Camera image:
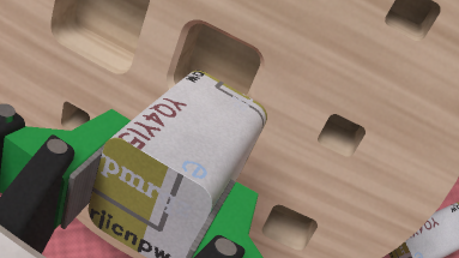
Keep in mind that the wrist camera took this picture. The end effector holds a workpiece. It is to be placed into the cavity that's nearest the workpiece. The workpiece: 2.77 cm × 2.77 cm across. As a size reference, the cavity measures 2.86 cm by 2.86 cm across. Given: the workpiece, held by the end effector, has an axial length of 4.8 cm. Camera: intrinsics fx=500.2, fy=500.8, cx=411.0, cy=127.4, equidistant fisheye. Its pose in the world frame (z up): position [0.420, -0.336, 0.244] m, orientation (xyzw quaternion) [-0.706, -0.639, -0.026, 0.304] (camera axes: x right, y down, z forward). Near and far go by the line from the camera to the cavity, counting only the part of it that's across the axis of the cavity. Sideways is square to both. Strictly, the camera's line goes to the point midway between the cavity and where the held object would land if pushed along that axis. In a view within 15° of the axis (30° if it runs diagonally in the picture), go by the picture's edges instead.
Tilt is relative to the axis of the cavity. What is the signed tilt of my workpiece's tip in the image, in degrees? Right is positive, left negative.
4°
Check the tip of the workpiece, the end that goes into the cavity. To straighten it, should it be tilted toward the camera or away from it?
Toward the camera
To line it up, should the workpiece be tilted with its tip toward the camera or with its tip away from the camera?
Tilt it 5° with its tip toward the camera.
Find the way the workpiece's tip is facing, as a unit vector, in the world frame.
[-0.69, 0.42, -0.60]
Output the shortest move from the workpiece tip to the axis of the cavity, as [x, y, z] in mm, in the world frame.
[-5.2, -10.1, -0.3]
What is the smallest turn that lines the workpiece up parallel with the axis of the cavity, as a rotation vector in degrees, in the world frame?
[2, 6, 2]
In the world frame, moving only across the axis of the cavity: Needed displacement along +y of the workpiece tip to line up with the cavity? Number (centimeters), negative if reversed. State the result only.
-1.0
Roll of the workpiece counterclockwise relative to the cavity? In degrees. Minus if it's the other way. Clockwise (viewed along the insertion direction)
-2
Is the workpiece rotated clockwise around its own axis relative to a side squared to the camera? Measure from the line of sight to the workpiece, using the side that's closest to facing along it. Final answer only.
no
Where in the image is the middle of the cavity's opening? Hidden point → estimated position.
[213, 72]
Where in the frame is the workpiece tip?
[214, 124]
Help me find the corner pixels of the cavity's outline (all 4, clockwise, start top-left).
[190, 20], [263, 56], [235, 121], [168, 87]
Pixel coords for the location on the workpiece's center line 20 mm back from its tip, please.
[189, 153]
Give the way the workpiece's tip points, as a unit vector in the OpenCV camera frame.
[-0.01, -0.39, 0.92]
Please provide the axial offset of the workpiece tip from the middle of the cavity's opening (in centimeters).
2.8
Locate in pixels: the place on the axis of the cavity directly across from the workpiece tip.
[181, 109]
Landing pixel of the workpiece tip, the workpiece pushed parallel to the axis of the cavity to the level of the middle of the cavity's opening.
[241, 85]
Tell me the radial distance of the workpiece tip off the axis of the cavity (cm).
1.1
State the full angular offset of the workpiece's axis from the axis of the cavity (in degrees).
6
